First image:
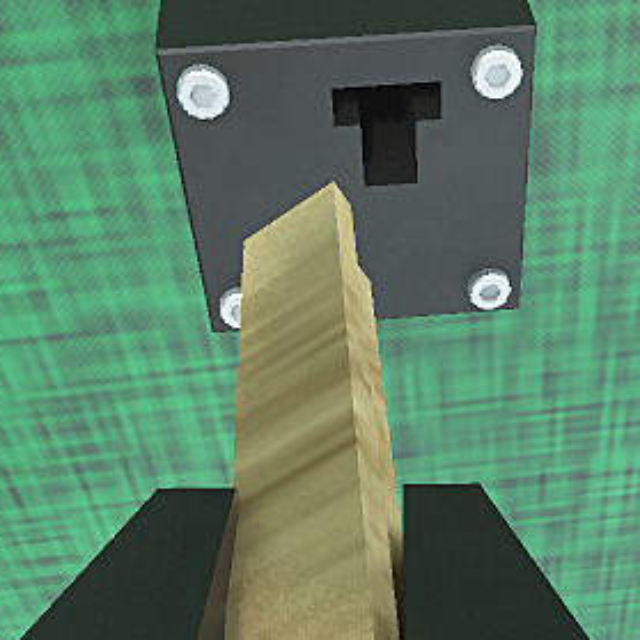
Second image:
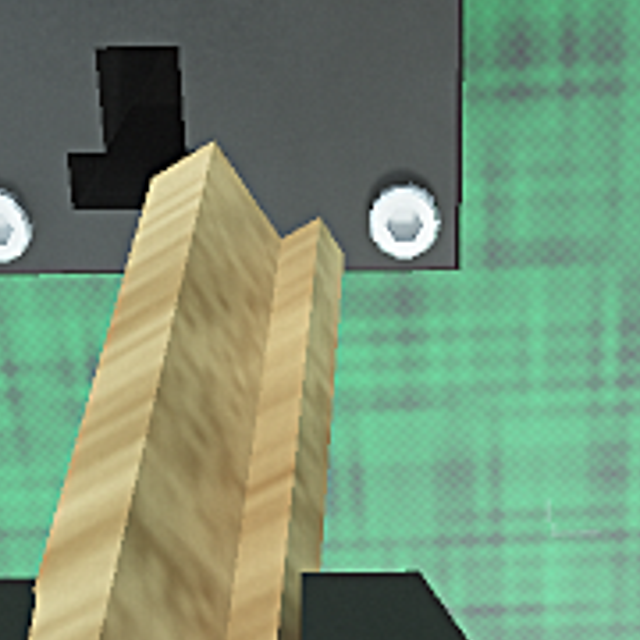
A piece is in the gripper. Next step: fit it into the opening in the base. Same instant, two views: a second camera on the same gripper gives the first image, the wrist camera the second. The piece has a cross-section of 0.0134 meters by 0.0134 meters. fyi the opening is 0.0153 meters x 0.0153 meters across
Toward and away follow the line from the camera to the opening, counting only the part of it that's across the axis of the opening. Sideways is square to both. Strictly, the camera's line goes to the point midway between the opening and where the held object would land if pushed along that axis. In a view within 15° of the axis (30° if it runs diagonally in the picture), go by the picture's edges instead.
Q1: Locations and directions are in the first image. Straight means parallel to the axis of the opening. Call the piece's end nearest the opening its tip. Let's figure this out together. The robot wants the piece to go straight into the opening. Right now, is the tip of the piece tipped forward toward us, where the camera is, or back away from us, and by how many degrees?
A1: Back away from us, 7 degrees.
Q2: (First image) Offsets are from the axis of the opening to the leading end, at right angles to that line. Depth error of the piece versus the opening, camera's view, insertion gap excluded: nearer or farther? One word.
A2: nearer
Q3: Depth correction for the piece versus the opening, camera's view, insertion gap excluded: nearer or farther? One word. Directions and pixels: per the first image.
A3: farther
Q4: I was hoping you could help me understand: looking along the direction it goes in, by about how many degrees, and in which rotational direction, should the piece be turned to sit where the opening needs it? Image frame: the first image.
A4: 30° clockwise
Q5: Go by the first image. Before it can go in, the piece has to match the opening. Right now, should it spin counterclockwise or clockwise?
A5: clockwise
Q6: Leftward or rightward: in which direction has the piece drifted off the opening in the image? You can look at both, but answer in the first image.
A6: Leftward
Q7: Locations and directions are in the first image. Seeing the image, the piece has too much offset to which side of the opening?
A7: The left
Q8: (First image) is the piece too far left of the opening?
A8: yes
